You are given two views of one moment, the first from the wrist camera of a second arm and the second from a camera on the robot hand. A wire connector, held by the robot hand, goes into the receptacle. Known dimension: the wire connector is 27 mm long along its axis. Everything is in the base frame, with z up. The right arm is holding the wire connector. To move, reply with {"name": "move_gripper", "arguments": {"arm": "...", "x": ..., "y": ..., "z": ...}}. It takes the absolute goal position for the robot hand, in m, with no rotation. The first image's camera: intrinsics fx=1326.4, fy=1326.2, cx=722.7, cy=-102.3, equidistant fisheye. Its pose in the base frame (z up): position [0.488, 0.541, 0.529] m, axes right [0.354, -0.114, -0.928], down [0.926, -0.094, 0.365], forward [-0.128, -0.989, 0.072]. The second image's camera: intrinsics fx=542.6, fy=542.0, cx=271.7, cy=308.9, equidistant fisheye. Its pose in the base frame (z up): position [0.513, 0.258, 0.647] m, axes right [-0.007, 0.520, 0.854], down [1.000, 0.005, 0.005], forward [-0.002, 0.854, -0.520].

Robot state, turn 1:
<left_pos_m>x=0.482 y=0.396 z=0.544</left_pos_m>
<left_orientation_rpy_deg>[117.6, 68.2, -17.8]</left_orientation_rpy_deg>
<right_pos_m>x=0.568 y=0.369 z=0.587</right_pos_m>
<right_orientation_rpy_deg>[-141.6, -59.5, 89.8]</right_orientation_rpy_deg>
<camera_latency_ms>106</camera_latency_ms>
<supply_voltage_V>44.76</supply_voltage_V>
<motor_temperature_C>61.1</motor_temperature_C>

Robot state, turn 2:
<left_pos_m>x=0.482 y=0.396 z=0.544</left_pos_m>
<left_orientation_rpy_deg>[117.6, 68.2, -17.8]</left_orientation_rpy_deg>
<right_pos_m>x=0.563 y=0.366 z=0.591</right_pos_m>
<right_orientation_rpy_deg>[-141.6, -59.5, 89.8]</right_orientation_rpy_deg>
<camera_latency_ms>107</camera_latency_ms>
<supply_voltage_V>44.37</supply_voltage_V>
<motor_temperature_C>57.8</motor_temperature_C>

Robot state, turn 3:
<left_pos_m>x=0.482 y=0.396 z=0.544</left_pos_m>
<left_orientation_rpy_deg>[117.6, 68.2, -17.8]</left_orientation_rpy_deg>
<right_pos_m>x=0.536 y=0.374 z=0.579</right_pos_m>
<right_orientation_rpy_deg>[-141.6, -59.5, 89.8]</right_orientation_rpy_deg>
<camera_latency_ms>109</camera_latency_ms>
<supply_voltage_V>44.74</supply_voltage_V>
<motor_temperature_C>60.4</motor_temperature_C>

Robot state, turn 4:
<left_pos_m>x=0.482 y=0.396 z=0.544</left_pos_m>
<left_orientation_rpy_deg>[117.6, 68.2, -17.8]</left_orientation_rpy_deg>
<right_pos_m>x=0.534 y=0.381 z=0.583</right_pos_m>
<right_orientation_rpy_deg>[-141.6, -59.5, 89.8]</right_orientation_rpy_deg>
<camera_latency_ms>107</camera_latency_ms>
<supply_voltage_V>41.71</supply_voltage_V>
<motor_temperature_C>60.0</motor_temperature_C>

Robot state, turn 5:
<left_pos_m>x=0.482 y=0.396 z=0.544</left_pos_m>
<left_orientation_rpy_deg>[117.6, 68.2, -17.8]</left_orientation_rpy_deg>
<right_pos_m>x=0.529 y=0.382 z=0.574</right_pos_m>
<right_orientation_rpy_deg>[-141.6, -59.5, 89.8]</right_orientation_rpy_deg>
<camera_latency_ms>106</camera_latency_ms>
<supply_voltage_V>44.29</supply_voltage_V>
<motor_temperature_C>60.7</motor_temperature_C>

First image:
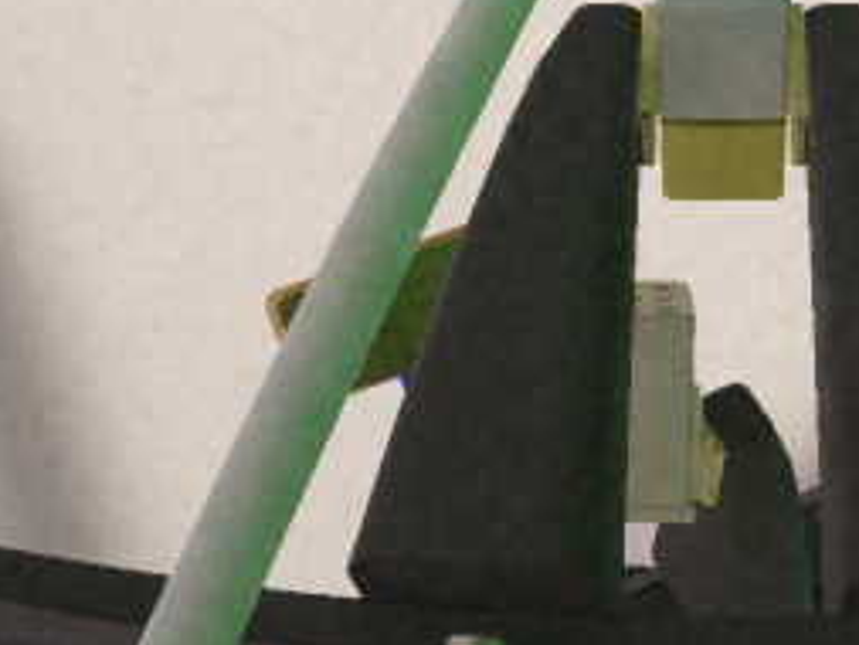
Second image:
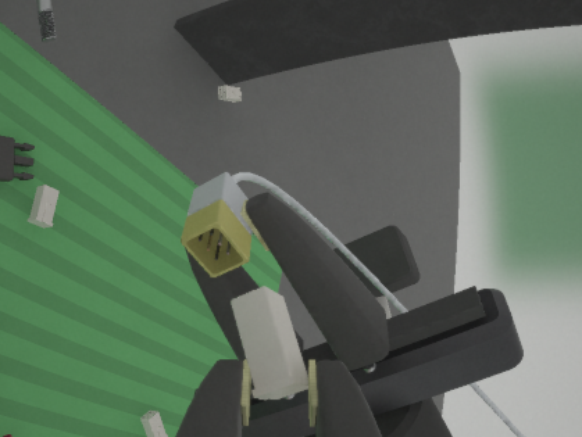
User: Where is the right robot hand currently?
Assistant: x=0.529 y=0.382 z=0.574
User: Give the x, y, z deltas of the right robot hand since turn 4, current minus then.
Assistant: x=-0.005 y=0.001 z=-0.009
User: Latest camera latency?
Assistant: 106 ms
